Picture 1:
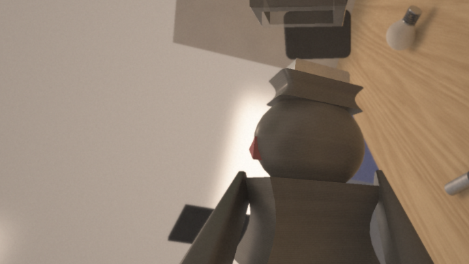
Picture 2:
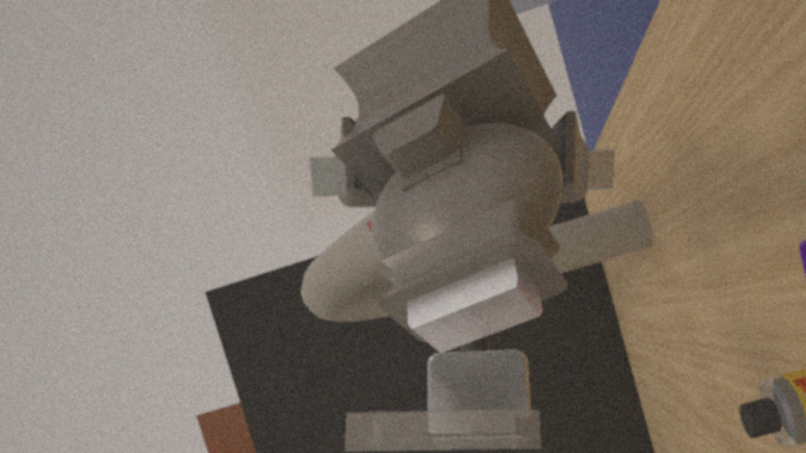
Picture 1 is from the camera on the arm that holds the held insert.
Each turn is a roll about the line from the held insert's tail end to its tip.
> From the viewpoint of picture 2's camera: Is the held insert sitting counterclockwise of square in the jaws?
Yes
